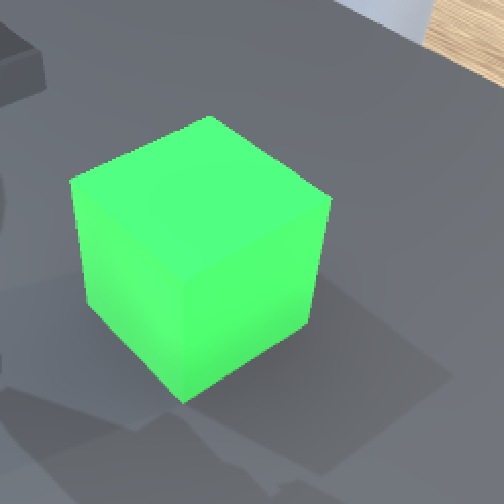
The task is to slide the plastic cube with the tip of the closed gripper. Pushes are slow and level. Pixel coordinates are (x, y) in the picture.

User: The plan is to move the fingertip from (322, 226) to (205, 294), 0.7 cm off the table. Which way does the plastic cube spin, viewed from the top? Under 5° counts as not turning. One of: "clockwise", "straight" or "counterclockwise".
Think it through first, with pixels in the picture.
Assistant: In the picture, it goes mostly left.
The center of mass is at (197, 256). Projected to the push's height, it's at (196, 297).
The push's line passes through the center of mass.
Pushing left, through the center of mass, slides it with almost no turn.
Answer: straight
